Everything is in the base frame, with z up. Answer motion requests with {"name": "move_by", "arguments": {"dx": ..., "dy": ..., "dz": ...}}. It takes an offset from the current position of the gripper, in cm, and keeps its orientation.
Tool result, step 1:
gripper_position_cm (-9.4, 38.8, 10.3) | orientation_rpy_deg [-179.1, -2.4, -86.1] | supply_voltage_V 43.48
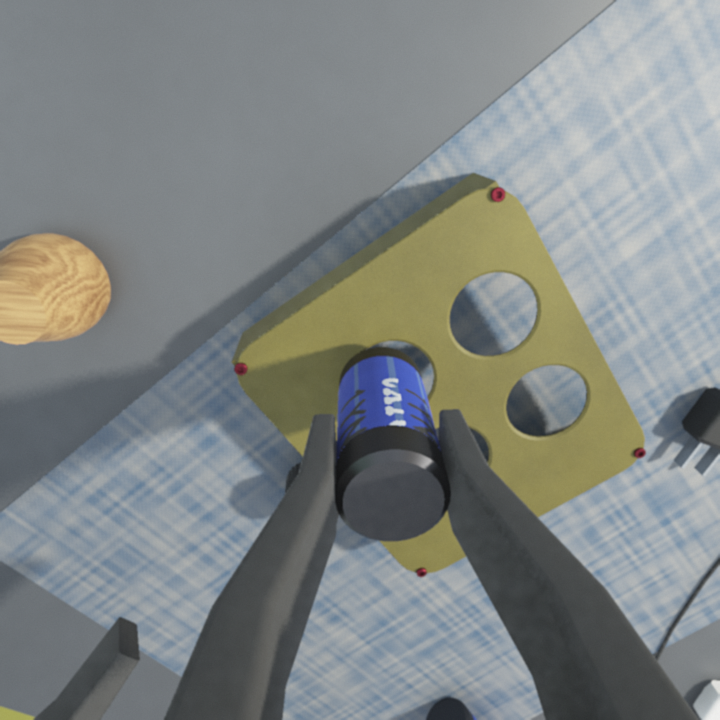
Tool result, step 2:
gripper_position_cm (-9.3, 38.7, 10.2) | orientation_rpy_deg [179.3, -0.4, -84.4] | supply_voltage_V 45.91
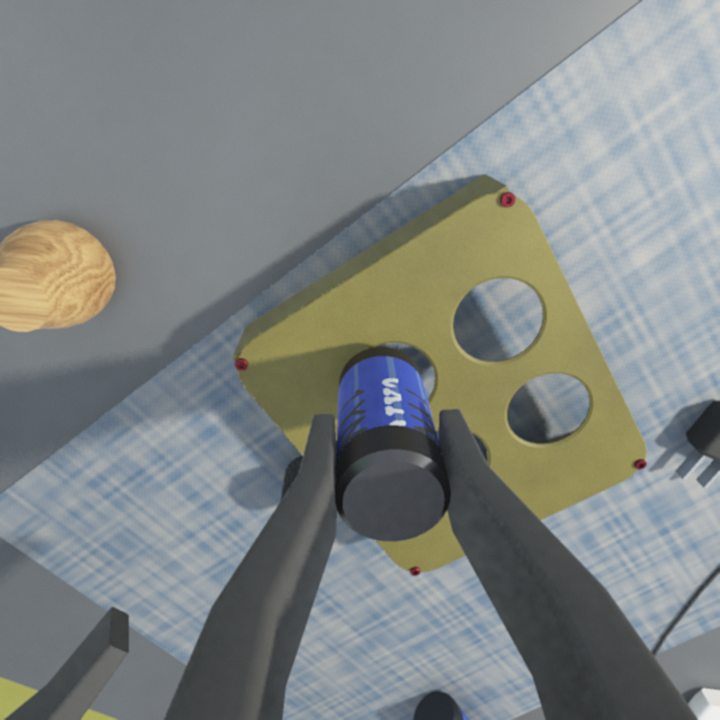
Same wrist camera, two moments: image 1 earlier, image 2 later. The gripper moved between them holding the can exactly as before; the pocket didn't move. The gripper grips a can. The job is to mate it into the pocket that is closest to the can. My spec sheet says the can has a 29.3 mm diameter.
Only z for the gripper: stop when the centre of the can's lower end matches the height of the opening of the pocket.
{"name": "move_by", "arguments": {"dx": 0.0, "dy": 0.0, "dz": -0.6}}

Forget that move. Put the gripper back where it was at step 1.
{"name": "move_by", "arguments": {"dx": -0.1, "dy": 0.1, "dz": 0.1}}

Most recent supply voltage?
45.91 V
